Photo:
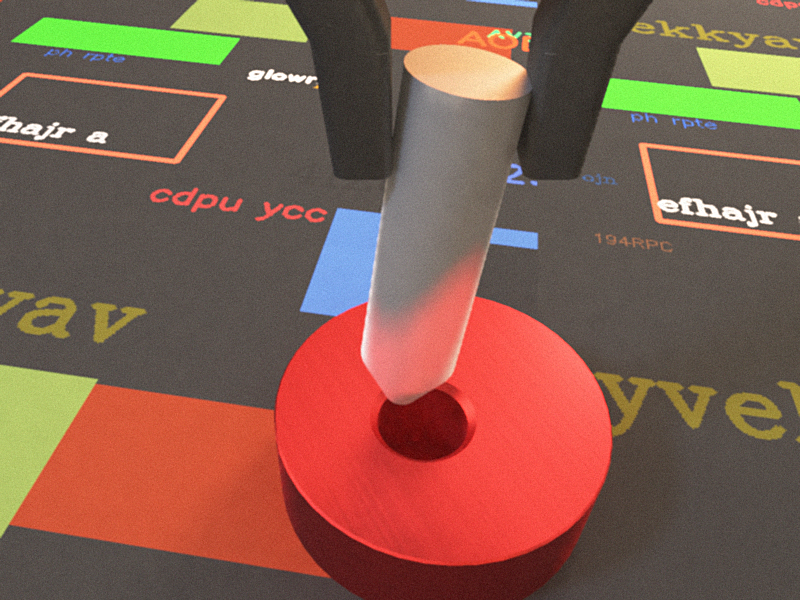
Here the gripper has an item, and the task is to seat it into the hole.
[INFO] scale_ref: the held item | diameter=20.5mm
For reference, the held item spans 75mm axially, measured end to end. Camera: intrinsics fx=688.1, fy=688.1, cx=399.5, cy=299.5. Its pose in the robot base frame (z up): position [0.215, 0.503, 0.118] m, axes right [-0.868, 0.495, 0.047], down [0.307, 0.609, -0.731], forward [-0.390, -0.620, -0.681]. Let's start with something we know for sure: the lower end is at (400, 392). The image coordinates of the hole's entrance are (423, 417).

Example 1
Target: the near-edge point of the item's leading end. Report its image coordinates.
(399, 404)
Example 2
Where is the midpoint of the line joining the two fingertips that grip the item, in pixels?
(455, 158)
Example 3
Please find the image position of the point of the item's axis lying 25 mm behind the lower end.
(418, 310)
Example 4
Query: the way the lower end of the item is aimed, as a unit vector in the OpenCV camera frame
[-0.14, 0.75, 0.64]
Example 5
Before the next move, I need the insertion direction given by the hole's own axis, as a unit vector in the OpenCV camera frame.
[-0.05, 0.73, 0.68]
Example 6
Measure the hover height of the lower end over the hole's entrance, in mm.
6.3
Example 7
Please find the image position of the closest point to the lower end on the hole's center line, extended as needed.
(425, 399)
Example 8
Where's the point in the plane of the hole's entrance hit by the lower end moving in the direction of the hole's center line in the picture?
(399, 409)
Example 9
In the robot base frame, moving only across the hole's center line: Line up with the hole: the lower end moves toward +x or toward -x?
-x
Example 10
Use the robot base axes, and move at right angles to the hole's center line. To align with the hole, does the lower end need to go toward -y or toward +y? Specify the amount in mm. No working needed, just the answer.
4.4 mm +y
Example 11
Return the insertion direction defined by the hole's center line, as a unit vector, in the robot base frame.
[0.00, 0.00, -1.00]
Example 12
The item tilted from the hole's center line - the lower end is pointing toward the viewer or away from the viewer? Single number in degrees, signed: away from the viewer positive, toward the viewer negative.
-2.9
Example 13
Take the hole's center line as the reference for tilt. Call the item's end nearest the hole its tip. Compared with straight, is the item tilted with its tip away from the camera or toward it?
It's tilted with its tip toward the camera.
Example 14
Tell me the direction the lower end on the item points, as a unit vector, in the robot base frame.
[0.10, -0.01, -0.99]
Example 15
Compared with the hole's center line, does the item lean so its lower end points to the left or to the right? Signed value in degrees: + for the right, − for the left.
-5.2
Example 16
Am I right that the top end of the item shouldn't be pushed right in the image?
Yes
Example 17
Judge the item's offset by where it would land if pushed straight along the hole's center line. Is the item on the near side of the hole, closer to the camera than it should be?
No
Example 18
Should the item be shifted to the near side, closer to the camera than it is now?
Yes
